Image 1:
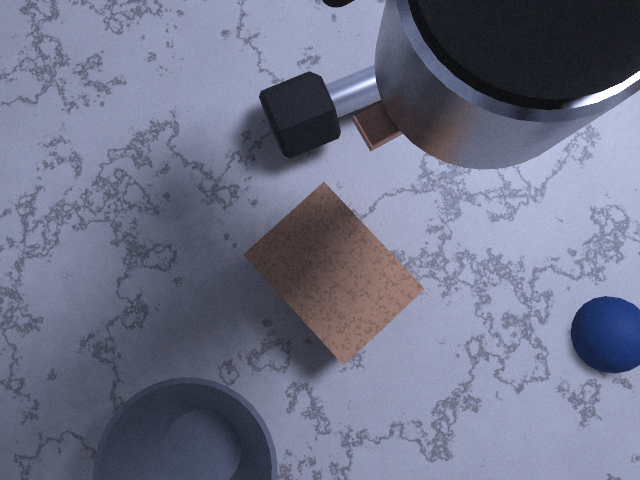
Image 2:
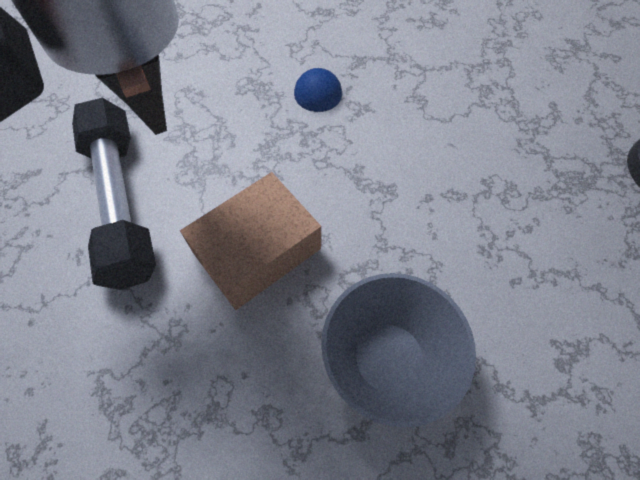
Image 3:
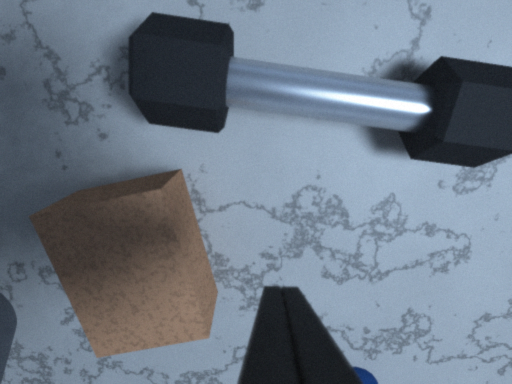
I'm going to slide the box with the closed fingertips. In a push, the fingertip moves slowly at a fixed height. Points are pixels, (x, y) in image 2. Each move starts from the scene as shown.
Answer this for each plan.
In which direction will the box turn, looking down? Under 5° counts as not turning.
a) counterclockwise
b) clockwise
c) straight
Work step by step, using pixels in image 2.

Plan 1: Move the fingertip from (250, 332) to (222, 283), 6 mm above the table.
Center of mass: (254, 240)
Looking along the push, its line passes 41 mm left of the center of mass.
Pushing on the left turns it clockwise.
Answer: b

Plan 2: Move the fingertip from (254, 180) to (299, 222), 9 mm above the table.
Center of mass: (254, 240)
Looking along the push, its line passes 44 mm left of the center of mass.
Pushing on the left turns it clockwise.
Answer: b

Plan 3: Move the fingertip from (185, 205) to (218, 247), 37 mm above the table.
Center of mass: (254, 240)
Looking along the push, its line passes 30 mm right of the center of mass.
Pushing on the right turns it counterclockwise.
Answer: a

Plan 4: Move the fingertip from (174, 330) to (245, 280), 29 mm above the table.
Center of mass: (254, 240)
Looking along the push, its line passes 29 mm right of the center of mass.
Pushing on the right turns it counterclockwise.
Answer: a

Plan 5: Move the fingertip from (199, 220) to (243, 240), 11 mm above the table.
Center of mass: (254, 240)
The line of the push goes through the center of mass.
That leaves almost no lever to turn it.
Answer: c
